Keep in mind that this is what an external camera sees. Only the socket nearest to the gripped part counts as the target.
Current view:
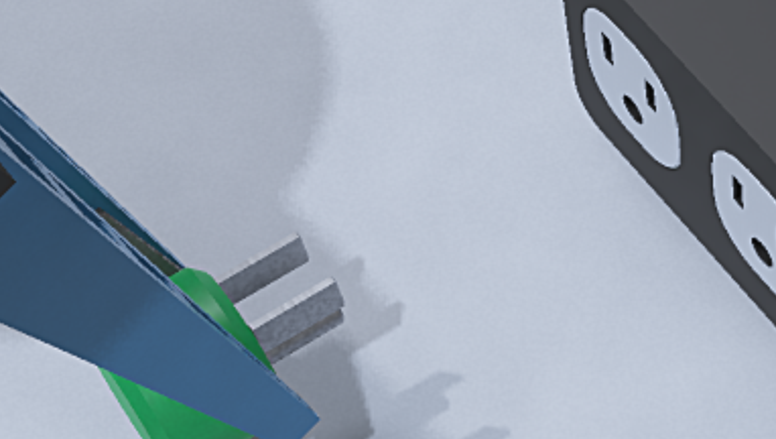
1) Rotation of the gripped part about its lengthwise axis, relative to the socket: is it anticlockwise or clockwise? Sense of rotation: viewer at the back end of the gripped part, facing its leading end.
Anticlockwise
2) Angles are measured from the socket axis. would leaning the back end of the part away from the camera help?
no
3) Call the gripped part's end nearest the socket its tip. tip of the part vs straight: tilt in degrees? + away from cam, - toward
-2°
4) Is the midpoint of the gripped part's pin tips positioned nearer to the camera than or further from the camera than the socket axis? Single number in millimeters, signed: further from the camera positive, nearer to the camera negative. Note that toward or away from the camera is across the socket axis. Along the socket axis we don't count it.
+0.7
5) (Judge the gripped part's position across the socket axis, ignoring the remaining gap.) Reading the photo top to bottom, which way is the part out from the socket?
Toward the bottom
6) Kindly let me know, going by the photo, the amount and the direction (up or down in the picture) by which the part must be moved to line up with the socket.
Up, 1.7 mm
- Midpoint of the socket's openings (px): (630, 89)
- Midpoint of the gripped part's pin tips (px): (329, 287)
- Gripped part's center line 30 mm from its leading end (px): (171, 379)
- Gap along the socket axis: 62.8 mm
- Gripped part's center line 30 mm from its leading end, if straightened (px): (174, 382)
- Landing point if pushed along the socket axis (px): (634, 99)
